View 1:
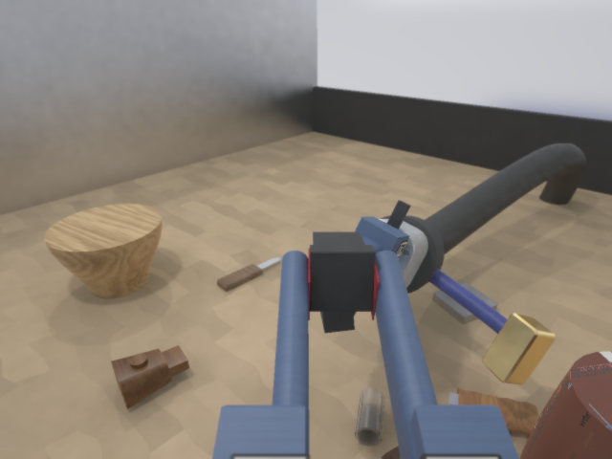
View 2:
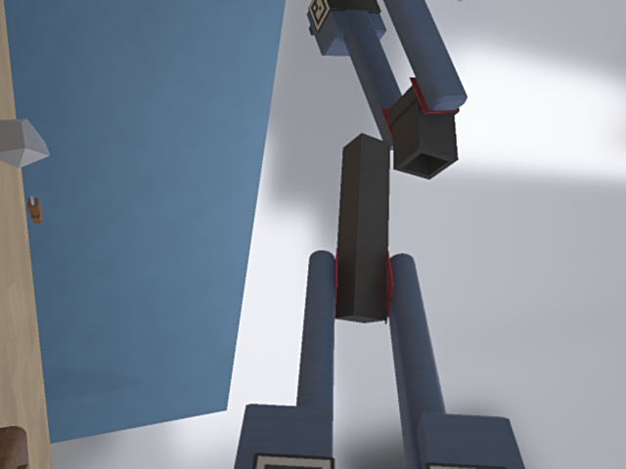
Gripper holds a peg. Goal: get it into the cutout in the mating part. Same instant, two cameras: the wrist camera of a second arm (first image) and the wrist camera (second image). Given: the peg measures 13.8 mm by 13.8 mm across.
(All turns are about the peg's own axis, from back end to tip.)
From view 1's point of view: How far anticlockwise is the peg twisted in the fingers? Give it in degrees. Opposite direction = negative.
29
